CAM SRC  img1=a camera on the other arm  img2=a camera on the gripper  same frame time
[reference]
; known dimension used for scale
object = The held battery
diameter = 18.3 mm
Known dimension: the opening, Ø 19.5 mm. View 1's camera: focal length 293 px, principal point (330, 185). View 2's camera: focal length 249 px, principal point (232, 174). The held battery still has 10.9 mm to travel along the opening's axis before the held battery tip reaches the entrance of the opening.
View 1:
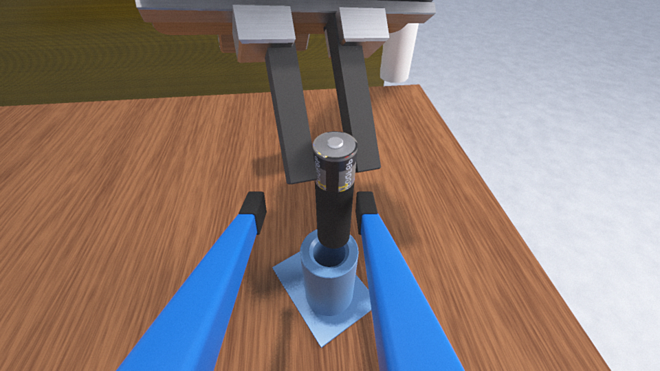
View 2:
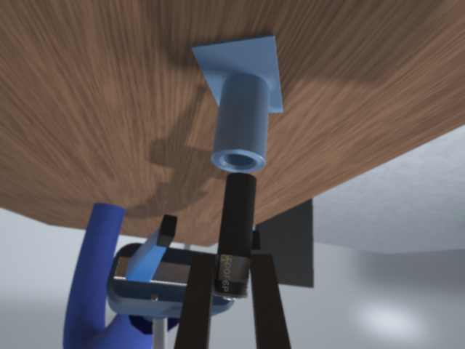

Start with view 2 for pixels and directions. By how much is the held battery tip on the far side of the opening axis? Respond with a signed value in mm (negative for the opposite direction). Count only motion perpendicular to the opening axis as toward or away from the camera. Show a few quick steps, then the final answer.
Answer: View 2: tip at (241, 177), opening at (237, 162)
View 1: tip at (333, 235), opening at (329, 250)
Let g be the gap along the axis, d the offset away from view 2's camera, and s the offset to the right in view 2
s ≈ 3.4 mm
In view 2 it looks 9.0 mm out along the axis: 0.91 g + 0.42 d - 0.01 s = 9.0
In view 1 it looks 8.4 mm out along the axis: 0.52 g - 0.81 d + 0.28 s = 8.4
Solving: g = 10.9 mm, d = -2.2 mm
Final answer: -2.2
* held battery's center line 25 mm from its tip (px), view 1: (334, 206)
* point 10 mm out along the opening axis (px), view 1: (329, 240)
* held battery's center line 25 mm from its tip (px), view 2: (237, 218)
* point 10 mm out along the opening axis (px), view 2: (236, 177)
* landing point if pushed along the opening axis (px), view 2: (243, 161)
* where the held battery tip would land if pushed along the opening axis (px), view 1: (333, 245)

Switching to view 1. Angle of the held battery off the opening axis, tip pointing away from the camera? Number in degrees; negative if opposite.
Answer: 0
